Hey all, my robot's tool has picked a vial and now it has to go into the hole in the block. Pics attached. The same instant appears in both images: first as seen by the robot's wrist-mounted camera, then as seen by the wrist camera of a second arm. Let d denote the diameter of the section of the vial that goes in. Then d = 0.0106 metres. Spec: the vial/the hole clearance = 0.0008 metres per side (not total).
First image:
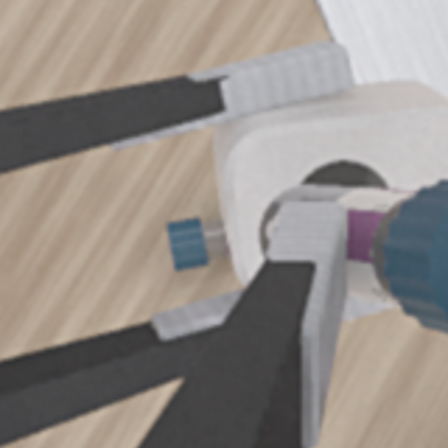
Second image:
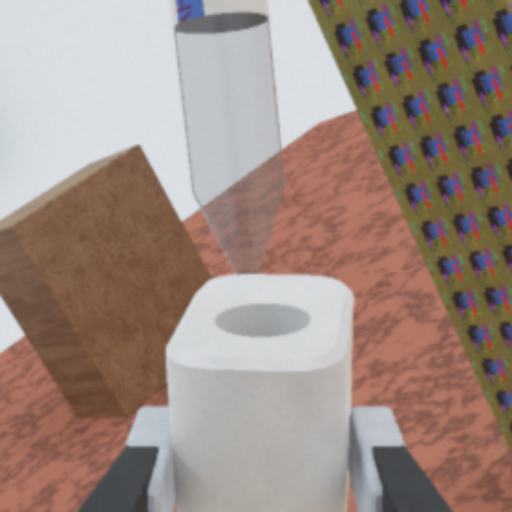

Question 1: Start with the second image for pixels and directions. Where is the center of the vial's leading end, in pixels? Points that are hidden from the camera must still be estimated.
(247, 273)

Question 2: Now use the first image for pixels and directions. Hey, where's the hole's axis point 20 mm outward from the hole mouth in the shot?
(366, 246)

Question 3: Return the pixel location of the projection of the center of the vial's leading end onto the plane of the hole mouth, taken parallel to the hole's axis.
(271, 215)

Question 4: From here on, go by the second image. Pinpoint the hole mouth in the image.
(262, 319)

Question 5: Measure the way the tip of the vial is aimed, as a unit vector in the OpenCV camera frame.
[0.10, 0.98, 0.19]

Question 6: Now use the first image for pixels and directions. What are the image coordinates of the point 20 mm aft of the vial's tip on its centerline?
(341, 239)

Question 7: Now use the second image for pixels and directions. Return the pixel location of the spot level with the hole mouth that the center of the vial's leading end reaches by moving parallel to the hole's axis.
(249, 344)

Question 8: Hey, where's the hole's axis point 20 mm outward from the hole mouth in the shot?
(259, 159)

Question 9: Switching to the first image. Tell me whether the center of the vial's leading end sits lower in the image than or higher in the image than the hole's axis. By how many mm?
0.2 mm lower

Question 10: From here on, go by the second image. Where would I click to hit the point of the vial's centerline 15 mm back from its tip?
(233, 139)

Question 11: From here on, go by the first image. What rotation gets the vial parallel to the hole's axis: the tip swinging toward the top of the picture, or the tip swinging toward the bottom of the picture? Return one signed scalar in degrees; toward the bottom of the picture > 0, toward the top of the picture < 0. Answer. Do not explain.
-8.2

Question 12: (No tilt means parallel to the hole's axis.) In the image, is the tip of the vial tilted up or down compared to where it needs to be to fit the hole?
down

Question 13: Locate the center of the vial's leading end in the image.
(277, 230)

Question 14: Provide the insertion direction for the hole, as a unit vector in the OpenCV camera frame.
[-0.16, -0.20, 0.97]

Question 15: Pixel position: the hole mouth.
(343, 211)
